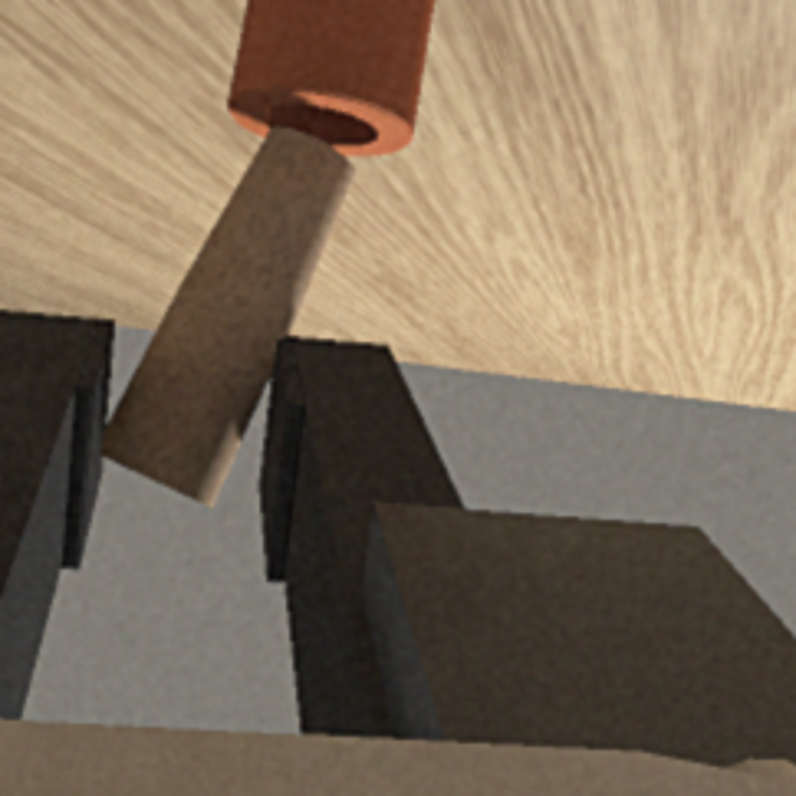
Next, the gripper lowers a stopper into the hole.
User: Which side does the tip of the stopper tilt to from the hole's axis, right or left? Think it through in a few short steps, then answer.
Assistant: Tip at (312, 152)
30 mm back along its center line: (189, 404)
If it were straight, that would be at (262, 427)
The difference has a component of 76.4 px left
At about 9.73 px/mm, that's 76.4 / 9.73 = 7.9 mm
Its rear end leans asin(7.9 / 30) = 15° that way, so its tip points right
=> Right

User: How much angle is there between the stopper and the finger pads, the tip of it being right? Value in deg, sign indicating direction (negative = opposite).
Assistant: 21

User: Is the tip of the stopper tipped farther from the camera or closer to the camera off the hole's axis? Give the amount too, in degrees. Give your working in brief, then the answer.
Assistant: If it were straight, the stopper would be seen about 73° from end-on
It's seen about 73° from end-on
Its rear end leans 73 - 73 = 0°
=> 0°

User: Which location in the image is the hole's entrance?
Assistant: (319, 126)

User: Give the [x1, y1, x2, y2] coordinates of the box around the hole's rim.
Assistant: [259, 103, 379, 147]

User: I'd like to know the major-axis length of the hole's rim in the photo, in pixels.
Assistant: 121

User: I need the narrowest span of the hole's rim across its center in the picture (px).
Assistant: 38

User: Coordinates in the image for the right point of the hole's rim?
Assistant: (378, 137)

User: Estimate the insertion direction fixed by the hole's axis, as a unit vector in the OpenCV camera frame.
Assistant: [0.17, -0.96, 0.21]

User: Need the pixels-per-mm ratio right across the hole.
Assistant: 9.3

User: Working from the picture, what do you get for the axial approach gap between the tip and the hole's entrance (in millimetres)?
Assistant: 2.5

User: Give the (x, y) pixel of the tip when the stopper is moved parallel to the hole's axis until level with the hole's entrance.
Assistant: (315, 130)
